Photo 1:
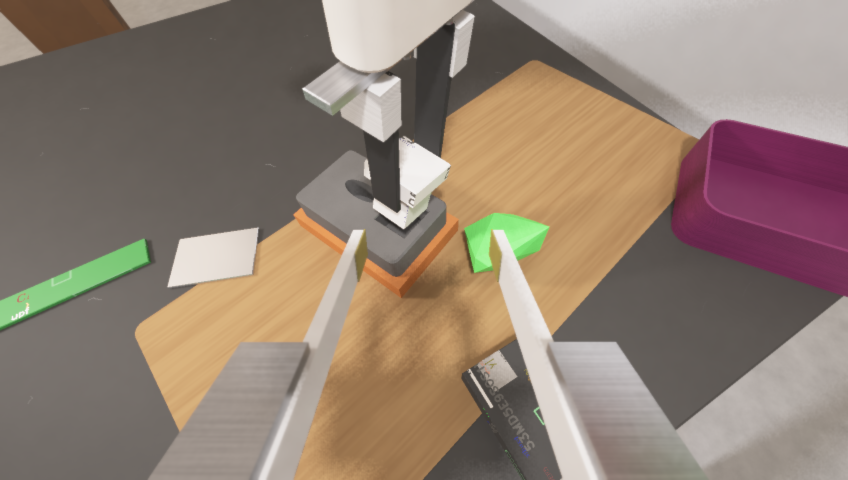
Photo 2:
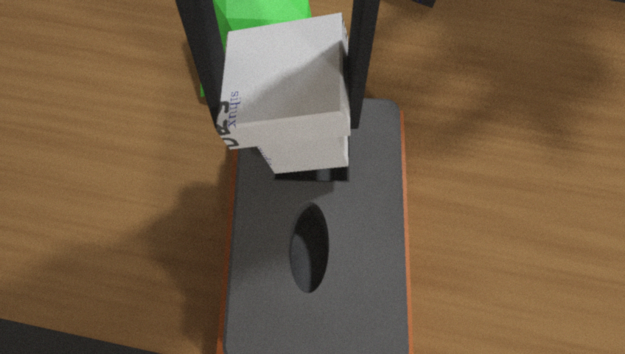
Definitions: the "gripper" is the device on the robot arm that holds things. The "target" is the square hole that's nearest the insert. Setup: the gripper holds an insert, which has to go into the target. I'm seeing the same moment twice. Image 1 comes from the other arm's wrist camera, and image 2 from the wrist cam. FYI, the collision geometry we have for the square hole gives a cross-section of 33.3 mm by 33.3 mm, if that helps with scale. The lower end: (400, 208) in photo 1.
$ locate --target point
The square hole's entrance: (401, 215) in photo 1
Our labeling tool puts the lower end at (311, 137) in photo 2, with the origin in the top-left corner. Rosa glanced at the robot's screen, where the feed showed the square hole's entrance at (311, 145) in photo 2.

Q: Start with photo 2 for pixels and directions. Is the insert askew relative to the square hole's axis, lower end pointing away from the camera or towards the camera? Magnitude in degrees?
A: Towards, 8°
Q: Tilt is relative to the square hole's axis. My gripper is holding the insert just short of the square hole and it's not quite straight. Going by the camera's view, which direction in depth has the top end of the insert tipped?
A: Away from the camera
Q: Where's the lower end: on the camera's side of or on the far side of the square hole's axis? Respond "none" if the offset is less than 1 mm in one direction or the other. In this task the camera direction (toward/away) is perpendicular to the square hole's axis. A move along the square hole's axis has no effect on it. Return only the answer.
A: none
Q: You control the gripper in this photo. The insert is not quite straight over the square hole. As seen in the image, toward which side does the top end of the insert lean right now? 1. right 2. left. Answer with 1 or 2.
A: 2
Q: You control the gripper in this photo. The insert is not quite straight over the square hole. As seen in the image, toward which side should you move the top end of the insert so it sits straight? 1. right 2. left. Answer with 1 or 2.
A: 1
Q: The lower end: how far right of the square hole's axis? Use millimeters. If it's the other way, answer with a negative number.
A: -0.2
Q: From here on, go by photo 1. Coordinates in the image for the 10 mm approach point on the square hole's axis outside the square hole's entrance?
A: (400, 208)
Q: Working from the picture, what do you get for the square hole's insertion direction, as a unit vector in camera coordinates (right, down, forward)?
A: [0.04, 0.50, 0.86]
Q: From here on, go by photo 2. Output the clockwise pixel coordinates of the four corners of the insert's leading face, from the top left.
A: (278, 111), (346, 102), (348, 166), (274, 173)
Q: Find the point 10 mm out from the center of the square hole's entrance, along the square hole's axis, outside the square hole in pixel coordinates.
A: (311, 137)
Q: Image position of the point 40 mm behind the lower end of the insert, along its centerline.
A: (286, 83)
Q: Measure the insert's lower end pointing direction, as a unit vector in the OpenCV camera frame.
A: [0.24, 0.44, 0.87]
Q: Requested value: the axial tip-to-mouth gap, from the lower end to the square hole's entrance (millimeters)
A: 9.7 mm
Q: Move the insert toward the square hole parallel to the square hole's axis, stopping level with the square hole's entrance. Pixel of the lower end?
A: (311, 145)
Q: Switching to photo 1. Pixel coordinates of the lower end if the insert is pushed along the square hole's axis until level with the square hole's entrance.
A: (401, 214)
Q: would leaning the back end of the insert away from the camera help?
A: no
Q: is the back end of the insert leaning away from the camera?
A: yes
